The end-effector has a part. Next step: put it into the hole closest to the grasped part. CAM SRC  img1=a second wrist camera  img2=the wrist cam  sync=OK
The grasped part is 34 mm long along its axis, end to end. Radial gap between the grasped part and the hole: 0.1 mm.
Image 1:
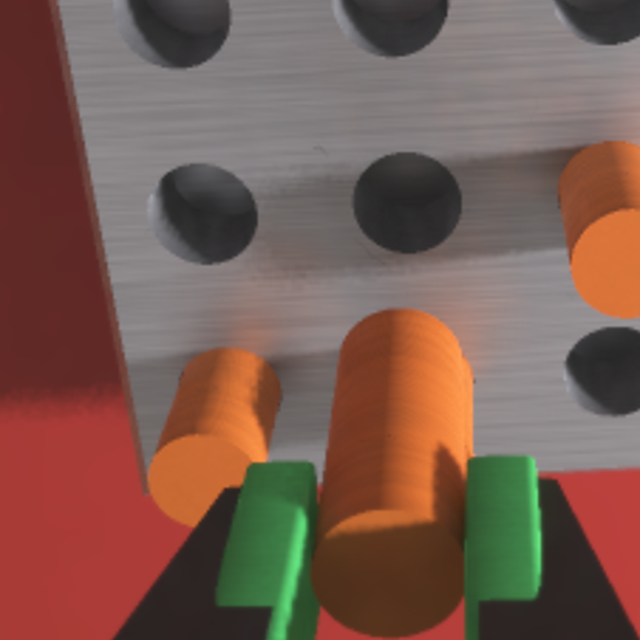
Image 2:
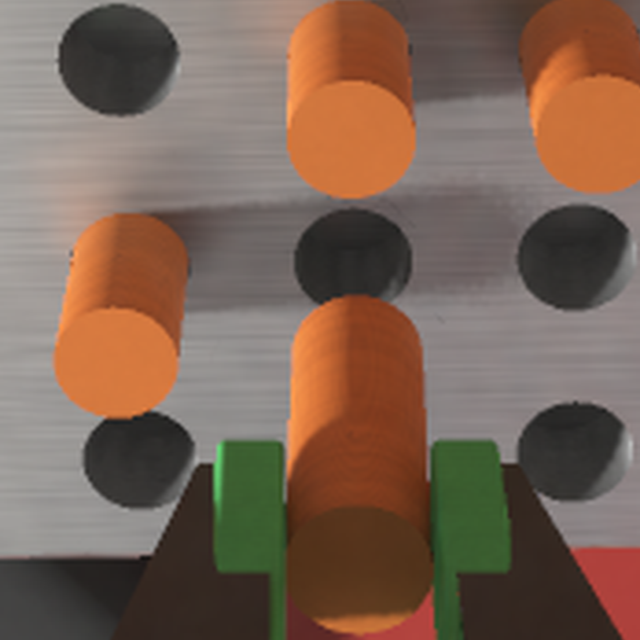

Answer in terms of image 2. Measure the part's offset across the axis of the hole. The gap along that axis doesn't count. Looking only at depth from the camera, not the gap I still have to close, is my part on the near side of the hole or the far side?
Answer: It's on the near side.
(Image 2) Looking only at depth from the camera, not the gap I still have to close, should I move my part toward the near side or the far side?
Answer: Toward the far side.
